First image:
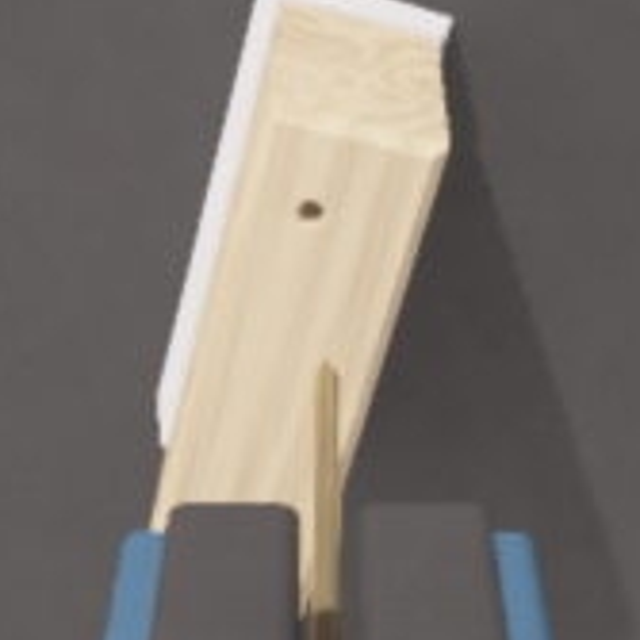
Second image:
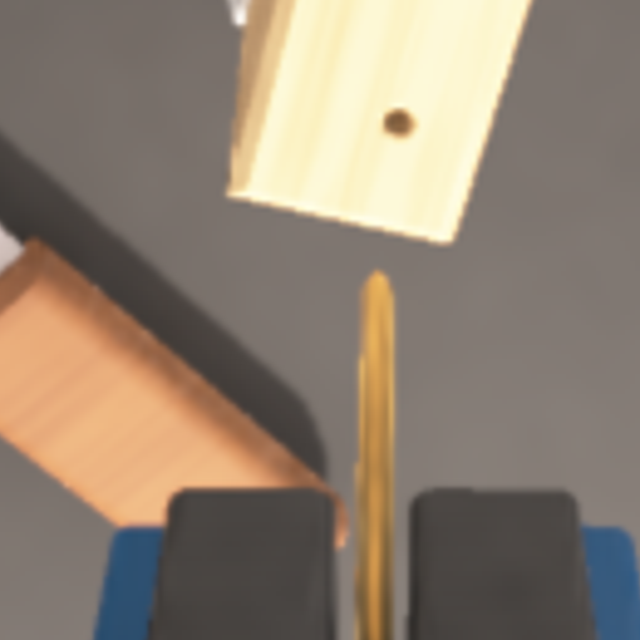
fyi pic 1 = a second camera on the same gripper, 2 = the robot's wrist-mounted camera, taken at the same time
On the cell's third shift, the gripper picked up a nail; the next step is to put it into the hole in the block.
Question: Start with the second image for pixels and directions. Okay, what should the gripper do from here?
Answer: Shift the nail 2.1 mm right and 2.5 mm away from the camera. Then push it straight in.
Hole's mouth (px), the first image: (311, 213)
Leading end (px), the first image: (326, 359)
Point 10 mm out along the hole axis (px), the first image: (308, 252)
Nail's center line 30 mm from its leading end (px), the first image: (326, 552)
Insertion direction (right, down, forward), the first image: [0.02, -0.44, 0.90]
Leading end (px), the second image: (377, 271)
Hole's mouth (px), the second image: (398, 123)
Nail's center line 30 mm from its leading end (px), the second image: (375, 512)
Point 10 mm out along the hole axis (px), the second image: (401, 179)
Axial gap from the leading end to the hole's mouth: 28.8 mm
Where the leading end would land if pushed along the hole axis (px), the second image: (372, 98)
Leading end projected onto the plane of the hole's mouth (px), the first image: (331, 234)

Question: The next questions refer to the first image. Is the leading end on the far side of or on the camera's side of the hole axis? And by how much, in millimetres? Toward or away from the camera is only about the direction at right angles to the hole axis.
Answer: Far side, 2.2 mm

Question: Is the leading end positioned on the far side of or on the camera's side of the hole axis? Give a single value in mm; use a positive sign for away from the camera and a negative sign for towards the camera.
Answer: 2.2
